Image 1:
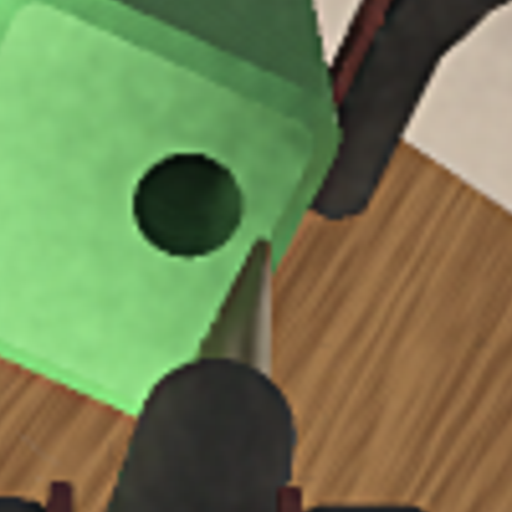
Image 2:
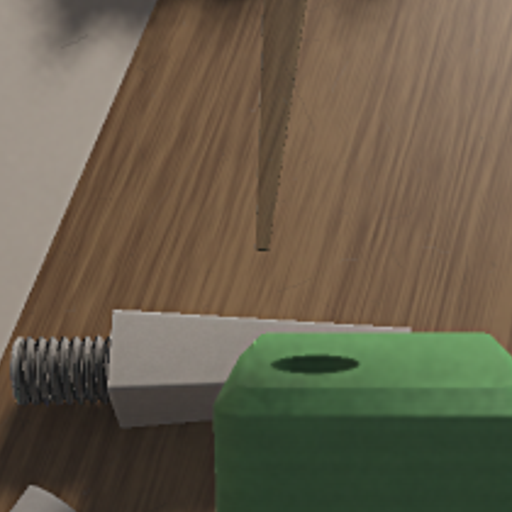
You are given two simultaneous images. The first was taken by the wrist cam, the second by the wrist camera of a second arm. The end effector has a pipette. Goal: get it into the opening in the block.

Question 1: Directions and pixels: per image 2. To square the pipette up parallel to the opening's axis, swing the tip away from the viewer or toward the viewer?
Toward
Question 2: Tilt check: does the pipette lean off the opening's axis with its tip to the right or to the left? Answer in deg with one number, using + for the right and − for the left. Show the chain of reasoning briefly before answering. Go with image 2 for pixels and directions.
Tip at (262, 249)
20 mm back along its center line: (280, 44)
If it were straight, that would be at (257, 43)
The difference has a component of 23.2 px to the right
At about 10.42 px/mm, that's 23.2 / 10.42 = 2.2 mm
Its tail end leans asin(2.2 / 20) = 6° that way, so its tip points to the left
Answer: -6
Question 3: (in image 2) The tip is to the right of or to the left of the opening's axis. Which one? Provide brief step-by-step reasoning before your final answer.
Tip at (262, 249), opening at (315, 364)
Gap along the axis ≈ 12.4 mm
Pushed straight in, it lands at (264, 370)
Its miss has a component of 51.0 px to the left
Scale that way ≈ 9.65 px/mm
Offset = 51.0 / 9.65 = 5.3 mm
Answer: Left
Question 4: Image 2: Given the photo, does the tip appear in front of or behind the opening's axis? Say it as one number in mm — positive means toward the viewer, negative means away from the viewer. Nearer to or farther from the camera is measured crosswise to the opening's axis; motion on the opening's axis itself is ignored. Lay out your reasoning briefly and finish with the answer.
Image 2: tip at (262, 249), opening at (315, 364)
Image 1: tip at (261, 246), opening at (188, 205)
Let g be the gap along the axis, d the offset away from image 2's camera, and s the offset to the right in image 2
s ≈ -5.3 mm
In image 2 it looks 11.5 mm out along the axis: 0.98 g + 0.21 d = 11.5
In image 1 it looks 3.2 mm out along the axis: 0.31 g + 0.89 d - 0.34 s = 3.2
Solving: g = 12.3 mm, d = -2.7 mm
Answer: 2.7
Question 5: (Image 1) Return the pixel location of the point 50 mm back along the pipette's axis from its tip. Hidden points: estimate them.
(215, 439)
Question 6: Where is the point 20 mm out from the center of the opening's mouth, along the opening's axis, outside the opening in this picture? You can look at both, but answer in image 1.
(187, 286)
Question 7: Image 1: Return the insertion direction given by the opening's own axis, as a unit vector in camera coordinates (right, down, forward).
[0.01, -0.29, 0.96]
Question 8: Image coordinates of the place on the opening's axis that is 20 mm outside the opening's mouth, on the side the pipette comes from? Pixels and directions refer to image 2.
(313, 171)
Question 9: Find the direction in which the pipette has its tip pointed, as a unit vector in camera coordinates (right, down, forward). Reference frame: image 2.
[-0.12, 0.96, 0.26]
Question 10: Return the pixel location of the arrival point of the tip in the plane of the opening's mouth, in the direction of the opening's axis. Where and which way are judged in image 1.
(258, 198)
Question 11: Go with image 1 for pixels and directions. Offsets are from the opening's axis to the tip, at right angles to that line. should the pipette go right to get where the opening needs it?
no
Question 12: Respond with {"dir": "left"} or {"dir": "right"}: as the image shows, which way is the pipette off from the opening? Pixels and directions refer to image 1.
{"dir": "right"}
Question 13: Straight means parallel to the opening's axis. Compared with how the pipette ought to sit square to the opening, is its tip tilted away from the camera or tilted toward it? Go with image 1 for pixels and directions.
Away from the camera
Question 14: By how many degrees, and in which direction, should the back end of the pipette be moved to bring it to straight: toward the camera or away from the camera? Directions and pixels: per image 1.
6°, away from the camera
